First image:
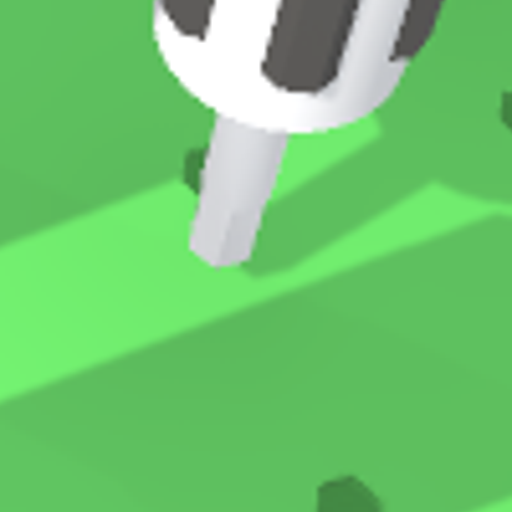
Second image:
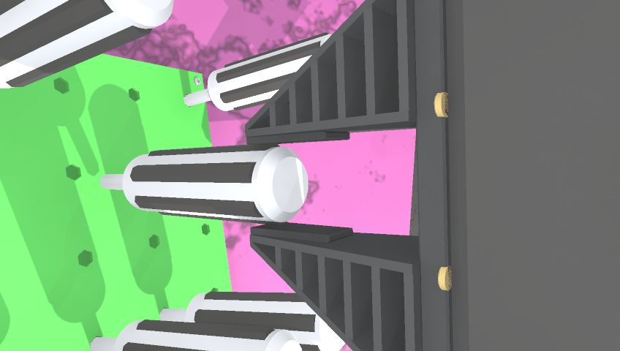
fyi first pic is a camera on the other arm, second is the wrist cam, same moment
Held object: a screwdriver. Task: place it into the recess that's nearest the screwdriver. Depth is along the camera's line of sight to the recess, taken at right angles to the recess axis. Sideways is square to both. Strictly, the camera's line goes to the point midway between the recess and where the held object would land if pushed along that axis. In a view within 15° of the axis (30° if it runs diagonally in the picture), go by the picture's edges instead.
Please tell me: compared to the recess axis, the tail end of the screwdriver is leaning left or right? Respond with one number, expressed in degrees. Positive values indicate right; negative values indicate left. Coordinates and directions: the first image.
-10
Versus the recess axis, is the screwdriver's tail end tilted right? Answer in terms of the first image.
no
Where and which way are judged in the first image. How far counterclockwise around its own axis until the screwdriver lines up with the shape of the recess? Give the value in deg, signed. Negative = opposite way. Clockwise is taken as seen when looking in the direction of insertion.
1
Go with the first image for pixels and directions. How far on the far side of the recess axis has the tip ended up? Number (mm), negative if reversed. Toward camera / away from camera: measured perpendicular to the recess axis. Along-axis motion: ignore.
-10.7
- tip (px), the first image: (220, 242)
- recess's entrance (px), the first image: (216, 174)
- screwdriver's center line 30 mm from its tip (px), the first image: (275, 49)
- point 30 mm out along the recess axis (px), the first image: (319, 14)
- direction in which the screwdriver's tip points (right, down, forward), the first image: [-0.15, 0.60, 0.79]
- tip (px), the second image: (106, 181)
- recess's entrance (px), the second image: (74, 171)
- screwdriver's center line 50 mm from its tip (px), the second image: (175, 182)
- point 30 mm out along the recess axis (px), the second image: (119, 162)
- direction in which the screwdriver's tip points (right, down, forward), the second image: [-0.80, 0.00, 0.60]
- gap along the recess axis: 6.3 mm
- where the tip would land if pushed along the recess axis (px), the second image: (97, 183)
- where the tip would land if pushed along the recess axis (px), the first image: (199, 272)
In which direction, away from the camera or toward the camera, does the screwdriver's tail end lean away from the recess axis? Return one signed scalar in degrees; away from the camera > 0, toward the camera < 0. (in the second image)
-9
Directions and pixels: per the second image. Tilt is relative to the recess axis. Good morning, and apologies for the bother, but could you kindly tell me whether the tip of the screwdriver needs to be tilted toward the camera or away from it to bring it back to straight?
Toward
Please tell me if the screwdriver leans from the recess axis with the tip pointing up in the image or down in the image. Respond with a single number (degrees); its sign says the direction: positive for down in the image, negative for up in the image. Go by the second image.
-5
